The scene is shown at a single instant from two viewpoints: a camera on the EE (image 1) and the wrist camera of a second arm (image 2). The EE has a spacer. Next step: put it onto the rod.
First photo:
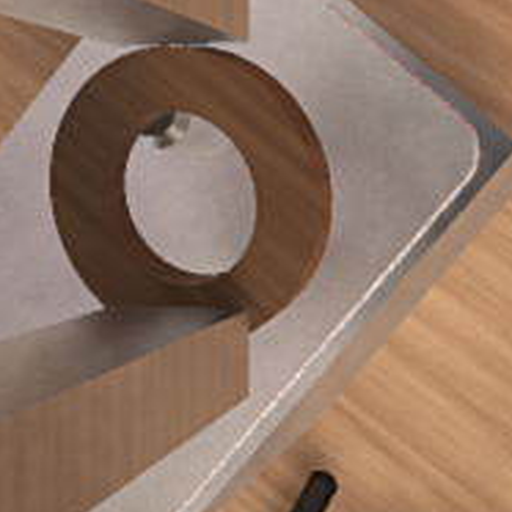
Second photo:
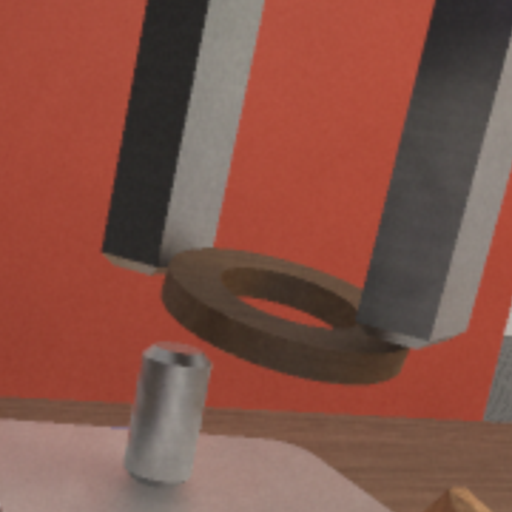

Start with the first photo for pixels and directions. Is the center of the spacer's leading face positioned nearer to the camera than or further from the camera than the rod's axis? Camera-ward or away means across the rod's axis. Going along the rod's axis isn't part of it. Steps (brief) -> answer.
The first photo: leading end at (197, 192), rod at (150, 109)
The second photo: leading end at (279, 326), rod at (178, 347)
Let g be the gap along the axis, d the offset away from the first photo's camera, and s the offset downward in the first photo
s ≈ 9.8 mm
In the first photo it looks -7.4 mm out along the axis: 0.48 g + 0.88 d - 0.08 s = -7.4
In the second photo it looks 5.6 mm out along the axis: 0.98 g - 0.16 d - 0.11 s = 5.6
Solving: g = 5.1 mm, d = -10.3 mm
Answer: nearer
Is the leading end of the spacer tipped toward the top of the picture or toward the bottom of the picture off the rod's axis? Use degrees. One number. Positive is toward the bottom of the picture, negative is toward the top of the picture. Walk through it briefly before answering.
Leading end at (197, 192)
10 mm back along its center line: (151, 208)
If it were straight, that would be at (159, 191)
The difference has a component of 17.2 px toward the bottom of the picture
At about 8.86 px/mm, that's 17.2 / 8.86 = 1.9 mm
Its tail end leans asin(1.9 / 10) = 11° that way, so its leading end points toward the top of the picture
Answer: -11
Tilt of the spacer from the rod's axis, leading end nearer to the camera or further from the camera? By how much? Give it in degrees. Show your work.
Leading end at (197, 192)
10 mm back along its center line: (151, 208)
If it were straight, that would be at (159, 191)
The difference has a component of 7.0 px further from the camera
At about 8.16 px/mm, that's 7.0 / 8.16 = 0.9 mm
Its tail end leans asin(0.9 / 10) = 5° that way, so its leading end points nearer to the camera
Answer: nearer, 5°
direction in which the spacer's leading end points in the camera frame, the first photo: [0.31, -0.15, 0.94]
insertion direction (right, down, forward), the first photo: [0.20, 0.03, 0.98]
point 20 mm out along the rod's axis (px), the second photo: (203, 212)
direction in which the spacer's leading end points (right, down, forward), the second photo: [-0.22, 0.88, 0.42]
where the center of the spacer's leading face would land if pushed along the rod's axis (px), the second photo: (272, 360)
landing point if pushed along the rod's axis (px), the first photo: (214, 192)
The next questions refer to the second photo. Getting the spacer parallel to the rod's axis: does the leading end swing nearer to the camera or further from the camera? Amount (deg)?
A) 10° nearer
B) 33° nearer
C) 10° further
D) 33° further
A
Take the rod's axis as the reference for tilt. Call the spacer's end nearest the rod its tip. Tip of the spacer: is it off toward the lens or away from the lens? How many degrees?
Away from the lens, 10°
